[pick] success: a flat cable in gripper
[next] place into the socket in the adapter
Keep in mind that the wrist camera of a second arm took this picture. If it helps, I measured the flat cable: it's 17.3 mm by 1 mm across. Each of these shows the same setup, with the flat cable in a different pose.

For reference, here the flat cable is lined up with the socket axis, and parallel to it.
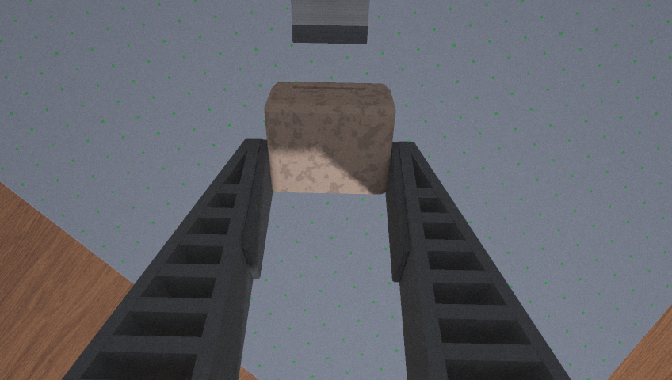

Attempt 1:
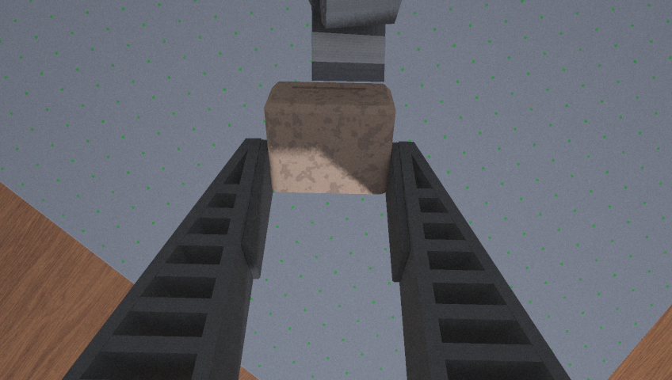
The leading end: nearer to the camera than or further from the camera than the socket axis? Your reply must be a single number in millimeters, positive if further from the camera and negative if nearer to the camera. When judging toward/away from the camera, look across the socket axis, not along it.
-7.8

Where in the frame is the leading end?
(349, 81)

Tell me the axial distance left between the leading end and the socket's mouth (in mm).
4.5 mm

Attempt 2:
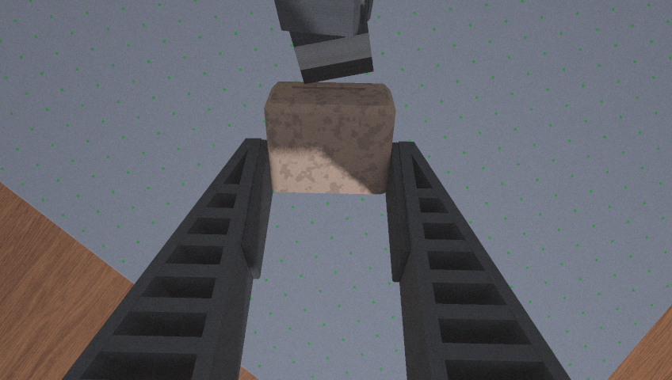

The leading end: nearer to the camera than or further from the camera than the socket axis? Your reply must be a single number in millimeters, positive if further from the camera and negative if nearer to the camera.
-0.1

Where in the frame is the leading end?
(338, 76)

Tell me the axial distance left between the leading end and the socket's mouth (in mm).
2.7 mm

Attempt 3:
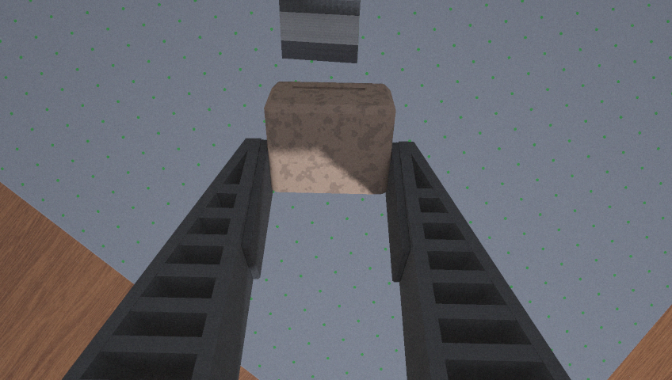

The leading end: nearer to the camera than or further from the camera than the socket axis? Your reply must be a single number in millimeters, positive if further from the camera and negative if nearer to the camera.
-4.7

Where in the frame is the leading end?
(319, 60)

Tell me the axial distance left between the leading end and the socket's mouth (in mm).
8.2 mm

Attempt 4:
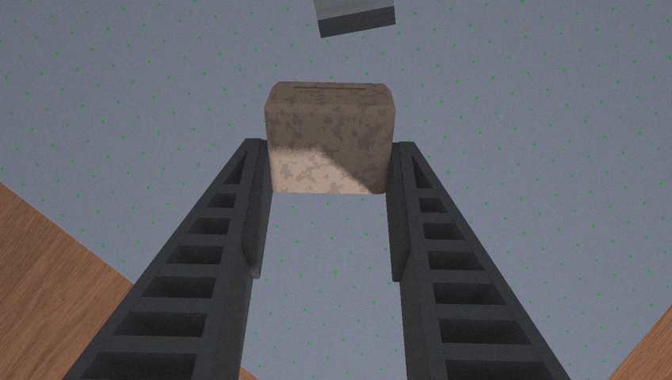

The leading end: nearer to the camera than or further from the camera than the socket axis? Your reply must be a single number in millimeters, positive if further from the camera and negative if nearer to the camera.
0.0

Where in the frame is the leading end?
(357, 30)

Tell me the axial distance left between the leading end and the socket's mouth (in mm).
13.6 mm

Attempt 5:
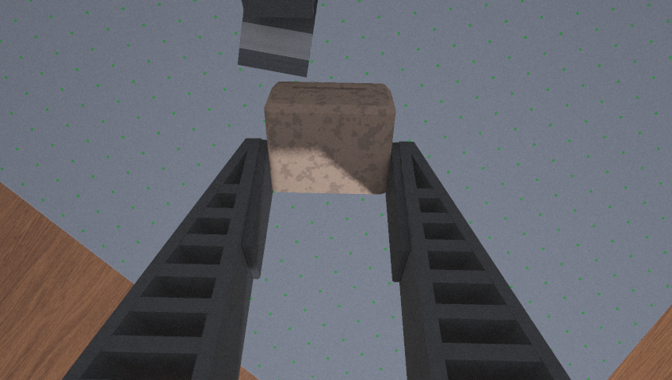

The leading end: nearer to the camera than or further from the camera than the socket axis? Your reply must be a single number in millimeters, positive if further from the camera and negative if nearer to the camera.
+1.8

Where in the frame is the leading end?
(272, 71)

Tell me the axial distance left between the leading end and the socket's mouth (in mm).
3.6 mm

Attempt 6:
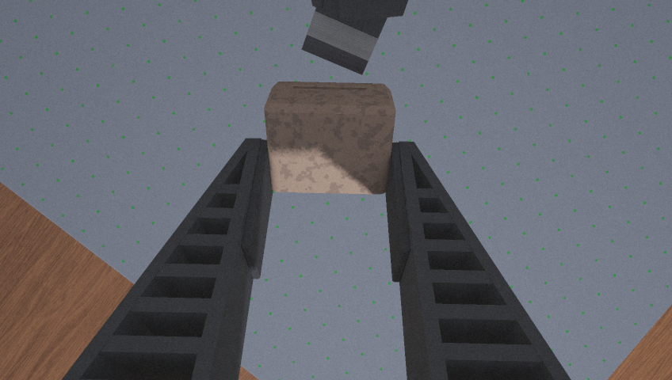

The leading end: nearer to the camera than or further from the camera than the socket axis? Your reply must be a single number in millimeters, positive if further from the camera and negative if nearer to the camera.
+9.7

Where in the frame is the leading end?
(332, 62)

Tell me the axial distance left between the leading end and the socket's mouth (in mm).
3.2 mm

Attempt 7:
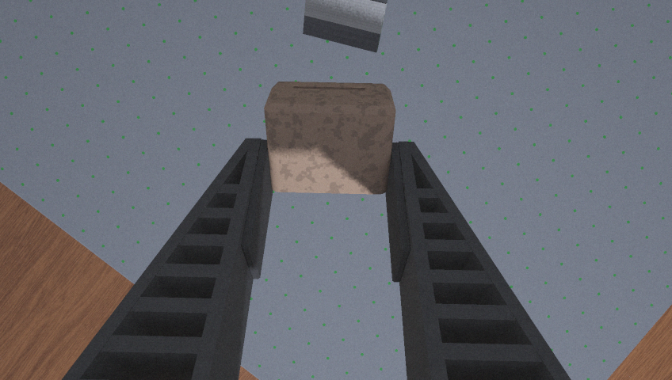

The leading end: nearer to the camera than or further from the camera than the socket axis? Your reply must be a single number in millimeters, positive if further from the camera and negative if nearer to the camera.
-4.9

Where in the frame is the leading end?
(339, 42)

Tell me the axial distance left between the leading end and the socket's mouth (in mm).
12.2 mm
